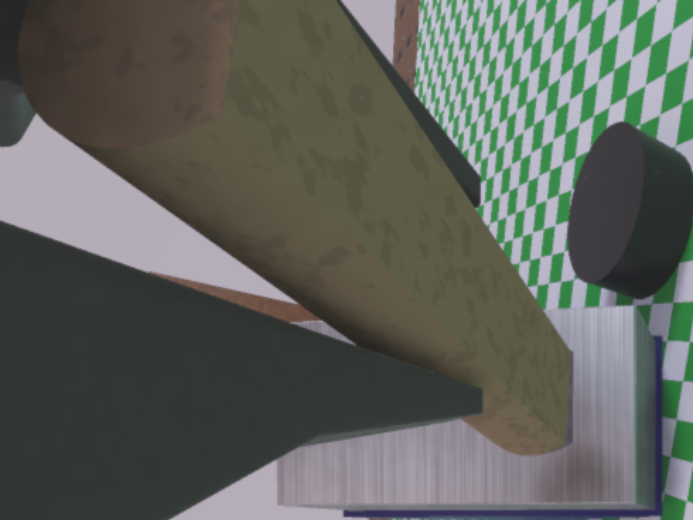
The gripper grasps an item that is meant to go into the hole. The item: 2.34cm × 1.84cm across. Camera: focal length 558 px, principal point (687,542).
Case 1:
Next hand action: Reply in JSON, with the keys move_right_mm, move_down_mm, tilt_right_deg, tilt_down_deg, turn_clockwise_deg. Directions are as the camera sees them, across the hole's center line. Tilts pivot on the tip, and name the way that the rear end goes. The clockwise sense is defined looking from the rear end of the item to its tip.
{"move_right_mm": -5.2, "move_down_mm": -4.1, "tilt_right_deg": 0, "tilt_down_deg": 9, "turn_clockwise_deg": 1}
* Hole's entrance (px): (540,397)
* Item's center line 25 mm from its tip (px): (469,330)
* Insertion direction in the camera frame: [0.12, -0.01, 0.99]
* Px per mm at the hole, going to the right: 4.3
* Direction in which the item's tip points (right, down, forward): [0.12, 0.15, 0.98]
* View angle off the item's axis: 32.0 degrees
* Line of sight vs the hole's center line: 25.6 degrees
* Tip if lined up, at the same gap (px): (509,377)
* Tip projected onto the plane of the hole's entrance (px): (562,415)
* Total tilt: 9.3 degrees
